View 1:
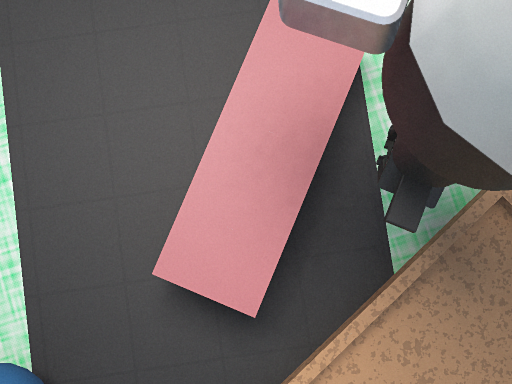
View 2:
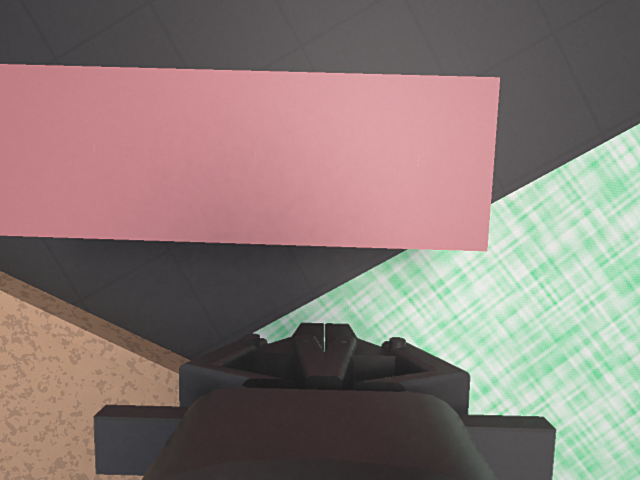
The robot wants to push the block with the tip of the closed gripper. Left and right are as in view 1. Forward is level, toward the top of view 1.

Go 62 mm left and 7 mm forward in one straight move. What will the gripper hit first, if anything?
The block
